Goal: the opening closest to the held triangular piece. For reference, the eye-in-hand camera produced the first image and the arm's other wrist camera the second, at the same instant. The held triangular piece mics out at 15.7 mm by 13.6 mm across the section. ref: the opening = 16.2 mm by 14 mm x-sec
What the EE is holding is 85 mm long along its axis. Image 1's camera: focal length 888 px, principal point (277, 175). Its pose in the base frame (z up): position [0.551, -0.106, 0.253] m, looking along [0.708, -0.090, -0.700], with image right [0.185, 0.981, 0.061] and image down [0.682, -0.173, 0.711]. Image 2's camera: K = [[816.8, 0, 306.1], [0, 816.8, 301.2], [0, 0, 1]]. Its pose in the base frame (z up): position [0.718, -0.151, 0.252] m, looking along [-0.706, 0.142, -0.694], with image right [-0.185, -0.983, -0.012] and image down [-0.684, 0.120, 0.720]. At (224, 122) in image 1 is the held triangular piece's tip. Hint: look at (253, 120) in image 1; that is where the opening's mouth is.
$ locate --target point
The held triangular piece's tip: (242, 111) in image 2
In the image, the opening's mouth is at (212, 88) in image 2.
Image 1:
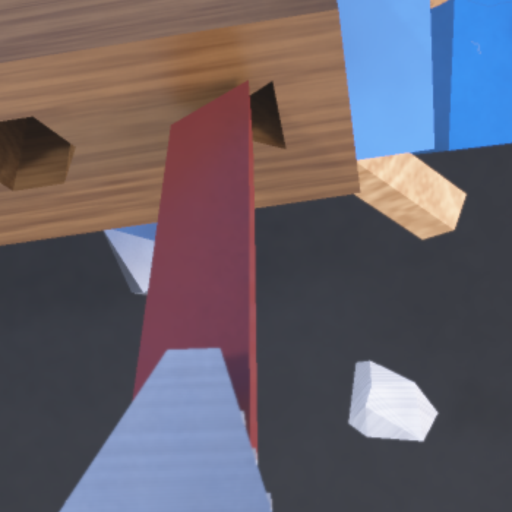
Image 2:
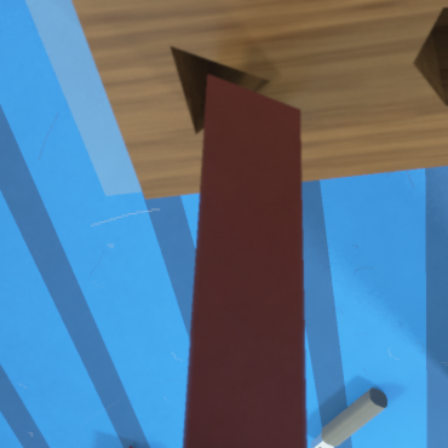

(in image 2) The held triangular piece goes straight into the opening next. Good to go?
Not yet. Tilt the held triangular piece's tail end 4° to the left and 11° toward the viewer, pivoting on its leading end. Turn it 7° anticlockwise, as seen from its tail end. Move the held triangular piece 5.2 mm to the left and 1.3 mm toward the viewer. Then push it straight in.
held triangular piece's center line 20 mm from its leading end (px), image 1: (221, 190)
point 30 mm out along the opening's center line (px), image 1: (261, 254)
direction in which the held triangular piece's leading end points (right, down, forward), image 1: [-0.03, -0.56, 0.83]
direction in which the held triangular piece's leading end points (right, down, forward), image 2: [-0.02, -0.84, 0.54]
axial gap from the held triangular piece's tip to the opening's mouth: 2.8 mm
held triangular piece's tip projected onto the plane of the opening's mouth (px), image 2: (244, 101)
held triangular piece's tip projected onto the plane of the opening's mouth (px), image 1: (224, 111)
